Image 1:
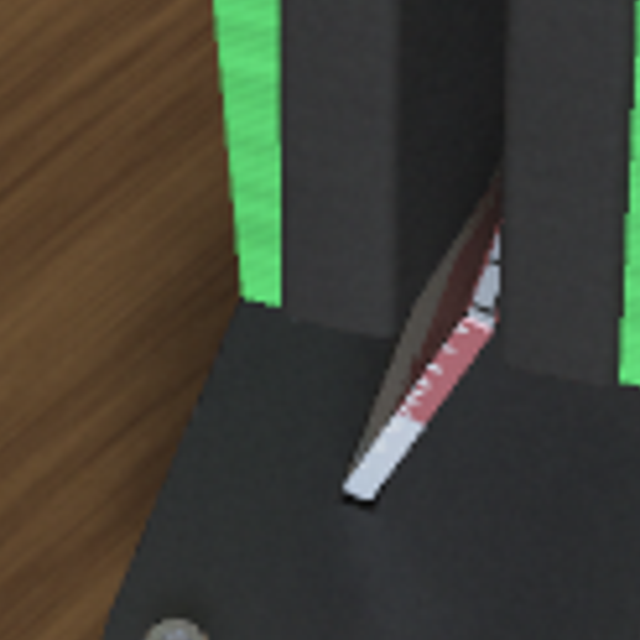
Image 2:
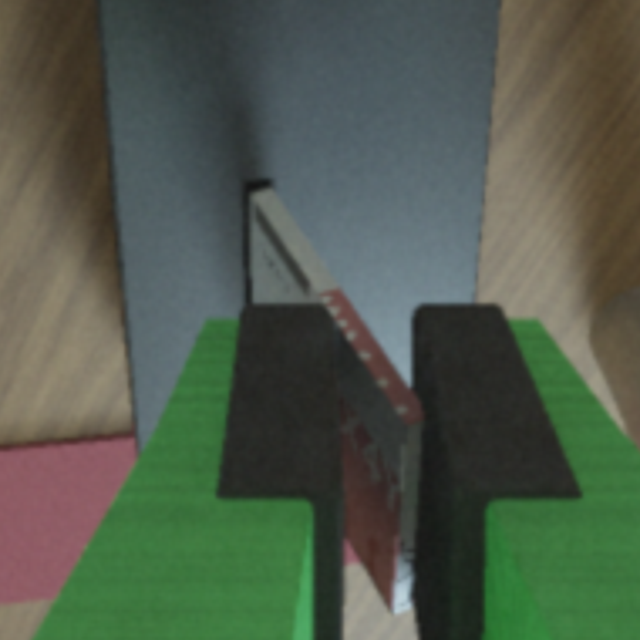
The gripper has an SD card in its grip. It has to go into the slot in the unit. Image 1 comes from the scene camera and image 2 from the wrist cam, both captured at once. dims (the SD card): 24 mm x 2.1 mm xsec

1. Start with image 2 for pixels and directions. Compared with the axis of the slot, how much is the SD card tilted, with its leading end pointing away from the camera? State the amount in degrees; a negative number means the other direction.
-3

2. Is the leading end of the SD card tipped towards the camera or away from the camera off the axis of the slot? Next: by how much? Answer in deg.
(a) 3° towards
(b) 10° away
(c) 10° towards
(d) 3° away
a

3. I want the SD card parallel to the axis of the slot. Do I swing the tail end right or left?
Left

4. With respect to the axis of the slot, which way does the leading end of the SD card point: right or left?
Left

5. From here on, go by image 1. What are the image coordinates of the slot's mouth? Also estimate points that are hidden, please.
[410, 358]

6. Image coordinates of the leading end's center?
[410, 353]

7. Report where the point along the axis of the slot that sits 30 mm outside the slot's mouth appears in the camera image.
[423, 141]

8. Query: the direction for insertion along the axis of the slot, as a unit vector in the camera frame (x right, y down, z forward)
[-0.04, 0.56, 0.83]

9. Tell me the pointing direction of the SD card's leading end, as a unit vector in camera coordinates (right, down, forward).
[-0.27, 0.46, 0.85]

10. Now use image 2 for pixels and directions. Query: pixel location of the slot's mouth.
[259, 281]

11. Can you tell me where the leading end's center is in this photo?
[261, 286]

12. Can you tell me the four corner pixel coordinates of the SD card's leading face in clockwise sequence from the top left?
[250, 192], [270, 187], [270, 371], [252, 377]

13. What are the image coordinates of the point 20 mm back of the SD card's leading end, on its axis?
[348, 424]

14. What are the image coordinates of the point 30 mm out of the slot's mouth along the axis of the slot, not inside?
[312, 512]

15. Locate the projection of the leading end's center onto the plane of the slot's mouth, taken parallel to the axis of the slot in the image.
[259, 281]

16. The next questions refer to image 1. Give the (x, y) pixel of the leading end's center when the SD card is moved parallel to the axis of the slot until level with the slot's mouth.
[410, 358]
